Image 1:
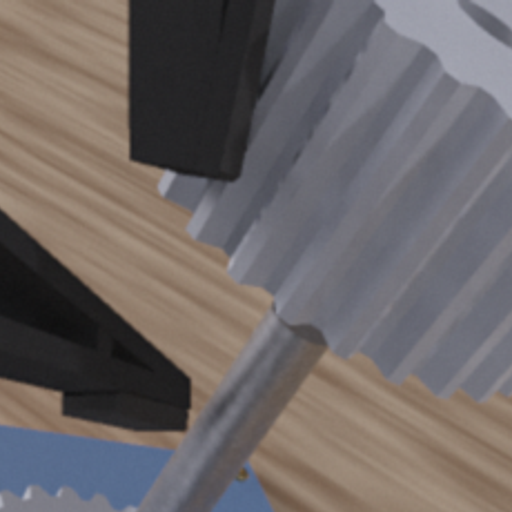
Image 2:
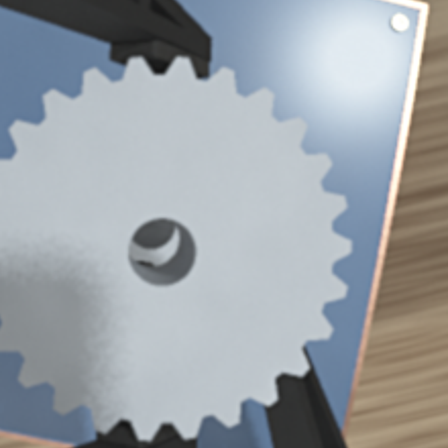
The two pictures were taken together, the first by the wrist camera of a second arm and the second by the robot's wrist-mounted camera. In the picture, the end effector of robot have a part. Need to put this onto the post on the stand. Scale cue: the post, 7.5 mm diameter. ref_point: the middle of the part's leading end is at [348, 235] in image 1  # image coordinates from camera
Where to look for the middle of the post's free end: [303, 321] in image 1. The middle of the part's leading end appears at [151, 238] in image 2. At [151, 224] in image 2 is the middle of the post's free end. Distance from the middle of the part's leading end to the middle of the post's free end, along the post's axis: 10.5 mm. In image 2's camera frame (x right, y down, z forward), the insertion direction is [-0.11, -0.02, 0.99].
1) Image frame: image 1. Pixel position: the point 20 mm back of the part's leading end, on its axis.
[480, 47]
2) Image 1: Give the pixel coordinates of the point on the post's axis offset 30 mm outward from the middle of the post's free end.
[486, 53]
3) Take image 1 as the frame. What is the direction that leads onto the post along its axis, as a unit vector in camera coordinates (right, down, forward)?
[-0.48, 0.66, 0.58]
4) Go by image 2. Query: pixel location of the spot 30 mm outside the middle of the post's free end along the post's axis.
[154, 230]
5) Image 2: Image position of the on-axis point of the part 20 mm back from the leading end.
[161, 250]
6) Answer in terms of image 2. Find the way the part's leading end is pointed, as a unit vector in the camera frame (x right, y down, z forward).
[-0.15, -0.06, 0.99]
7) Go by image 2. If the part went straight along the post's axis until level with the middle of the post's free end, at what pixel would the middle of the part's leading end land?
[150, 235]
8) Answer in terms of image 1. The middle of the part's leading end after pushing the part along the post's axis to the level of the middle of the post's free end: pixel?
[291, 319]
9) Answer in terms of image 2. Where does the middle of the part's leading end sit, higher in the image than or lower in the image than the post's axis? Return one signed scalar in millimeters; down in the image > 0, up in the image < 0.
1.6
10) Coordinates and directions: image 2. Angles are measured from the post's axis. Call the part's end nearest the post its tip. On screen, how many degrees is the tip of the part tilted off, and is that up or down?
2°, up
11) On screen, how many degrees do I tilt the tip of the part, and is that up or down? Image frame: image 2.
2°, down
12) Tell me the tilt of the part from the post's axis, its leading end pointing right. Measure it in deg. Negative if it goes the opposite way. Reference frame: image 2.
-3
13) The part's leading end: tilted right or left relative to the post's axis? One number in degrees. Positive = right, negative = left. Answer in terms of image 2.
-3
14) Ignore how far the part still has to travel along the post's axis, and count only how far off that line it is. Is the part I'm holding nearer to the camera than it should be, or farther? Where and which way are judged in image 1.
It's nearer than it should be.
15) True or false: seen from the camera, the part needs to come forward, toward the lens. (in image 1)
False
